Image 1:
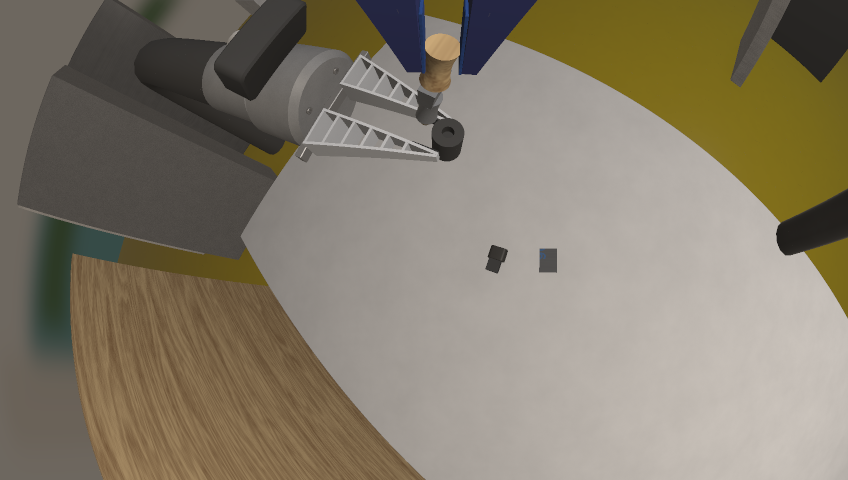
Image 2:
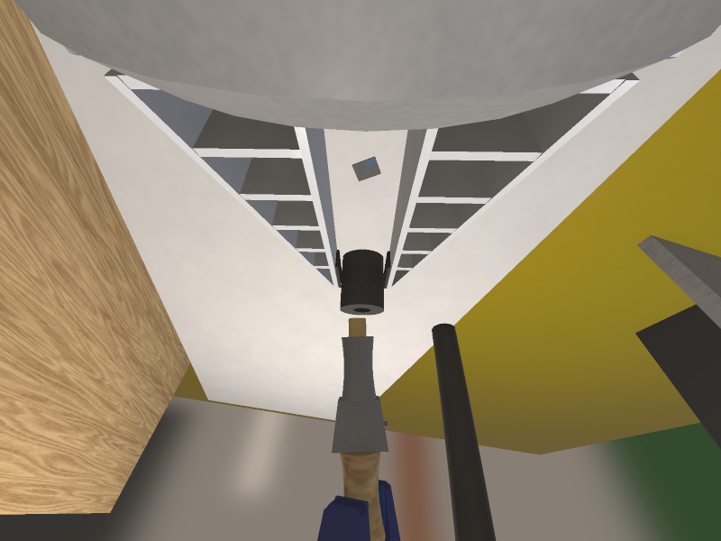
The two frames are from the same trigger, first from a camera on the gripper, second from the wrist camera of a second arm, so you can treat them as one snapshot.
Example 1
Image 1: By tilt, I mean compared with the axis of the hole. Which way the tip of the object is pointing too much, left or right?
It points too much to the left.
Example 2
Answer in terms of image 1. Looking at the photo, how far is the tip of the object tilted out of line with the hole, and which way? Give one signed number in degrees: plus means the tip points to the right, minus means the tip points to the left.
-7°
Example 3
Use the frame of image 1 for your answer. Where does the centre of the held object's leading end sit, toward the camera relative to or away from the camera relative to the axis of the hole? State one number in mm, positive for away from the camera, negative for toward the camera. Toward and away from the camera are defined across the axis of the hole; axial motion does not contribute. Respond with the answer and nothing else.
4.0
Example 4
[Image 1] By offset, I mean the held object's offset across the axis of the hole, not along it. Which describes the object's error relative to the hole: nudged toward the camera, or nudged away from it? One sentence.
It's nudged away from the camera.
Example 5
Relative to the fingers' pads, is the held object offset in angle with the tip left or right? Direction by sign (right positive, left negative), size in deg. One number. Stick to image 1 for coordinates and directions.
-7
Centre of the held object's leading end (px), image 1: (425, 120)
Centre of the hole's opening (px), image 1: (448, 132)
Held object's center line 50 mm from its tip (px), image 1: (437, 67)
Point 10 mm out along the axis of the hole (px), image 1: (448, 124)
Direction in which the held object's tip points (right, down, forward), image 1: [-0.10, 0.08, 0.99]
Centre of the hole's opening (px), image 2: (362, 310)
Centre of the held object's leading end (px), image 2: (357, 318)
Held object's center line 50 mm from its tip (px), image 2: (360, 480)
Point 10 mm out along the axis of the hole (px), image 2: (361, 334)
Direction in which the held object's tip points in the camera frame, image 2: [-0.02, -0.96, 0.28]
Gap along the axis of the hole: 6.4 mm
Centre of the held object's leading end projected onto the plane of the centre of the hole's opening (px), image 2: (357, 301)
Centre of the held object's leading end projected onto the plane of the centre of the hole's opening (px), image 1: (425, 125)
